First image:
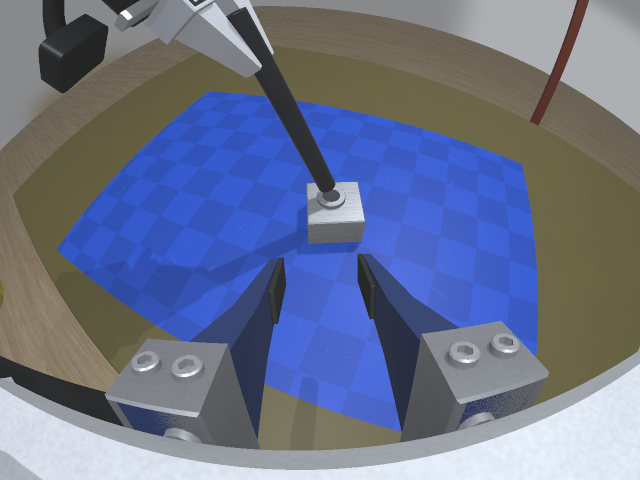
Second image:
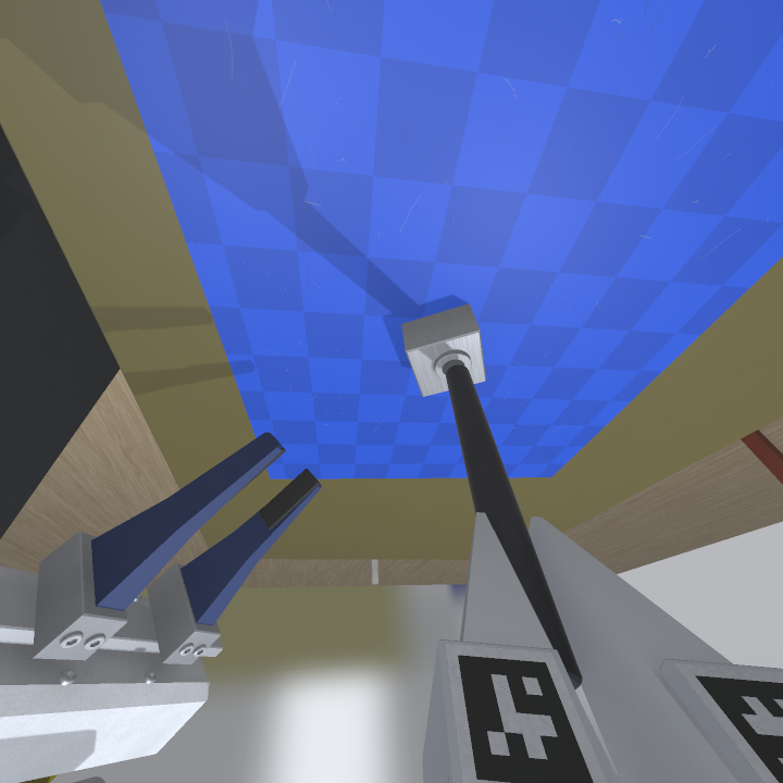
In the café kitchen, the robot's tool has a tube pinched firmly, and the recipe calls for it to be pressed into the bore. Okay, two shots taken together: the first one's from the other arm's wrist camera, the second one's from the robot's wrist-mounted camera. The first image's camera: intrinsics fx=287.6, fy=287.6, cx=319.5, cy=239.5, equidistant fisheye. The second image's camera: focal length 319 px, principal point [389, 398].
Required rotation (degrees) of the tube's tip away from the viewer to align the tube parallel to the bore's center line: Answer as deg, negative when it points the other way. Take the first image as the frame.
-3
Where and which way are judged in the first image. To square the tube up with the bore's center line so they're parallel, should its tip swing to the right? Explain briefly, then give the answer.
Tip at [327, 185]
50 mm back along its center line: [300, 134]
If it were straight, that would be at [328, 129]
The difference has a component of 27.3 px to the left
At about 1.61 px/mm, that's 27.3 / 1.61 = 17.0 mm
Its tail end leans asin(17.0 / 50) = 20° that way, so its tip points to the right
Final answer: no
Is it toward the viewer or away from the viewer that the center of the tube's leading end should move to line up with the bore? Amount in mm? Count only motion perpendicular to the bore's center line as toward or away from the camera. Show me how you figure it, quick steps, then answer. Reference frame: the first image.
The first image: tip at [327, 185], bore at [331, 195]
The second image: tip at [457, 375], bore at [453, 368]
Let g be the gap along the axis, d the offset away from the first image's camera, and s the offset to the right in the first image
s ≈ -3.4 mm
In the first image it looks 7.1 mm out along the axis: 0.68 g + 0.73 d + 0.01 s = 7.1
In the second image it looks 1.2 mm across the axis (right is positive): 0.99 d - 0.13 s = 1.2
Solving: g = 9.7 mm, d = 0.8 mm
Final answer: toward, 0.8 mm
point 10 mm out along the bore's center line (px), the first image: [331, 186]
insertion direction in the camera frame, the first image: [0.00, 0.56, 0.83]
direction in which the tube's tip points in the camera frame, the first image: [0.34, 0.50, 0.79]
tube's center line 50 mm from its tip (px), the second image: [472, 427]
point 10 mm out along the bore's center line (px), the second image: [456, 380]
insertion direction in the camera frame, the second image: [-0.06, -0.76, 0.65]
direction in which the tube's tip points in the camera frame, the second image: [0.06, -0.50, 0.86]
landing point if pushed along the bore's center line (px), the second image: [454, 363]
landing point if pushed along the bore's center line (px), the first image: [326, 194]
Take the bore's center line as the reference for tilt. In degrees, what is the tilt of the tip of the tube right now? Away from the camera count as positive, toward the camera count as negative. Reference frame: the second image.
+20°
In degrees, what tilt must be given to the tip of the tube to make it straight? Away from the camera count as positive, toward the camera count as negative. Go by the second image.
-20°
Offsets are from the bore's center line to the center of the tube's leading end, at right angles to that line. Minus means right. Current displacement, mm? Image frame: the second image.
-1.2 mm
